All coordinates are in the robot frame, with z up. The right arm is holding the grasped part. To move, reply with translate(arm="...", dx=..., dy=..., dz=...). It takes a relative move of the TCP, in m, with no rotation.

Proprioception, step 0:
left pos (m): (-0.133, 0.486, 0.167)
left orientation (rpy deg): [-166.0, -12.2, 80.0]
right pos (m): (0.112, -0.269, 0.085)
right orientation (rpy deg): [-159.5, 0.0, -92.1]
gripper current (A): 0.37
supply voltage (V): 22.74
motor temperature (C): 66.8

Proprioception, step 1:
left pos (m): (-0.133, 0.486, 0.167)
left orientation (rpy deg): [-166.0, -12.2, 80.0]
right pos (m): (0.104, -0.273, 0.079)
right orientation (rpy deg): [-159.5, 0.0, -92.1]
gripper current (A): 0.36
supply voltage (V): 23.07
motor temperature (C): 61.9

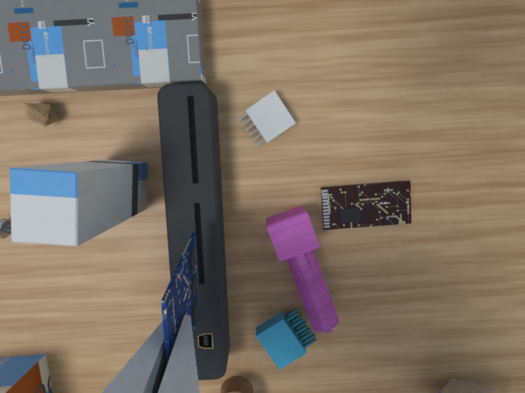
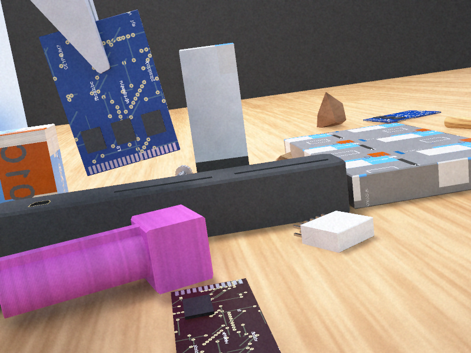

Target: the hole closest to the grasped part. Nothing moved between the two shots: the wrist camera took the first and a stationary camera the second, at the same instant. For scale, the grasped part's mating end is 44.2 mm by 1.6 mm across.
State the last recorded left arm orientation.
[-166.0, -12.2, 80.0]
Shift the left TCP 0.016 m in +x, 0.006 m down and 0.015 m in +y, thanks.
translate(arm="left", dx=0.016, dy=0.015, dz=-0.006)
